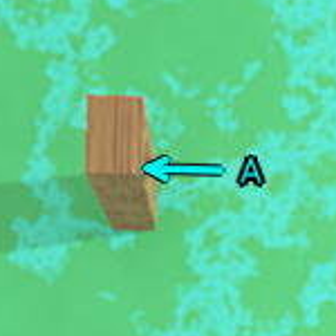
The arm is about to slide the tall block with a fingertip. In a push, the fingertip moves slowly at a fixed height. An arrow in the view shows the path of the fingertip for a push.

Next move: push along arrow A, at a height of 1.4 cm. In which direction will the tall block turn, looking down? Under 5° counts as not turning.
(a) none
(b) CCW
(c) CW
b
